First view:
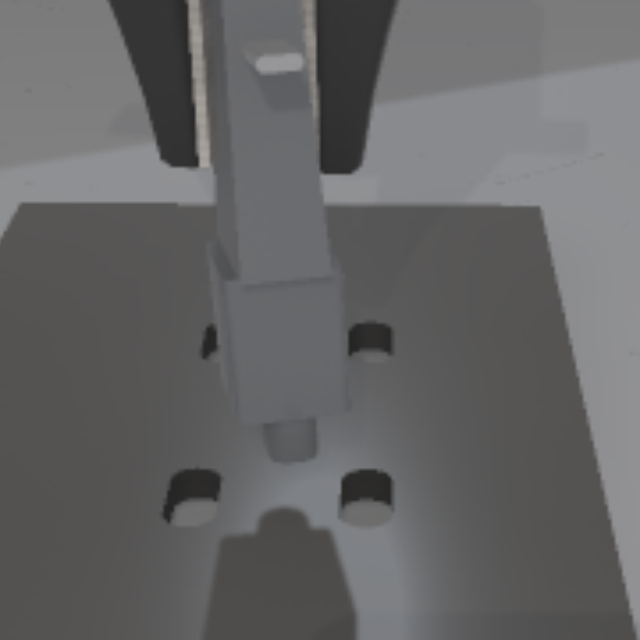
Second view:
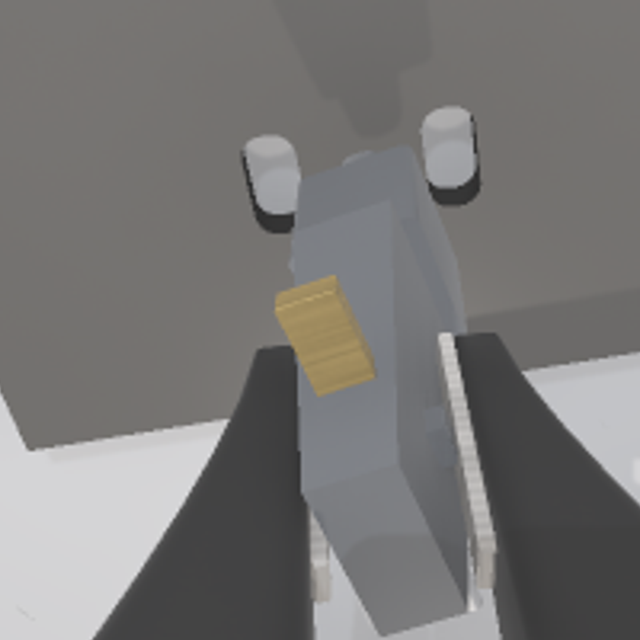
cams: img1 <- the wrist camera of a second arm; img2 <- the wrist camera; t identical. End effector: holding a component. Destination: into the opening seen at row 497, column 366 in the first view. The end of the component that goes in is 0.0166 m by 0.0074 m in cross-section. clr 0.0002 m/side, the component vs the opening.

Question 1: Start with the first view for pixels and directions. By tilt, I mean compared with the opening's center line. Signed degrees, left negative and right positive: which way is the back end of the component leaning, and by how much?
-3°
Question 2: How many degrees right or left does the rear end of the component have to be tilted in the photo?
3° right.
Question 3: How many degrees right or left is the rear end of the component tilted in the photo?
3° left.
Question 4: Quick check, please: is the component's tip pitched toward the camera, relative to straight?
Yes
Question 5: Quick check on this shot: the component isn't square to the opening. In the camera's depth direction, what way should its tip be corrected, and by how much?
Away from the camera, 6°
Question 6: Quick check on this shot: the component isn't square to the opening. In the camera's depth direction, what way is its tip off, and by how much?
Toward the camera, 6°
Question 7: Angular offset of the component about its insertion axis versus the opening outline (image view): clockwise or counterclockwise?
counterclockwise
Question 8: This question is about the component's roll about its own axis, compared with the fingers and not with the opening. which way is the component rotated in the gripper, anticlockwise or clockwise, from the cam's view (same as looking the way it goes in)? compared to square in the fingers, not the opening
anticlockwise
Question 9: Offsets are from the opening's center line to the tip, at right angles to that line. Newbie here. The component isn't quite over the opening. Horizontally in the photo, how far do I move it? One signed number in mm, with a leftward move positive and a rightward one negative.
-11 mm
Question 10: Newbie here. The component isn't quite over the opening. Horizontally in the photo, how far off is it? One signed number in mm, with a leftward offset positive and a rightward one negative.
+11 mm
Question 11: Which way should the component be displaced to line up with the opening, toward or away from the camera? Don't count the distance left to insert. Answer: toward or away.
toward
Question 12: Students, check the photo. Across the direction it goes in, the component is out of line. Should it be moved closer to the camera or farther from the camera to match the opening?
Closer
